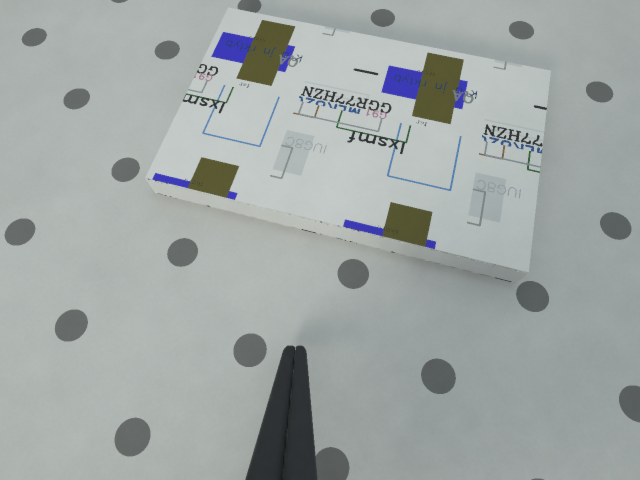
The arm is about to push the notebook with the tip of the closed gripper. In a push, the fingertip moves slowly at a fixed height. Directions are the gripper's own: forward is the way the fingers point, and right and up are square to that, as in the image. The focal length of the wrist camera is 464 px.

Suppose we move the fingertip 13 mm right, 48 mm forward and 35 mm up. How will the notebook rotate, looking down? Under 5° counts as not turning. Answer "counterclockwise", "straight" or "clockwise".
straight
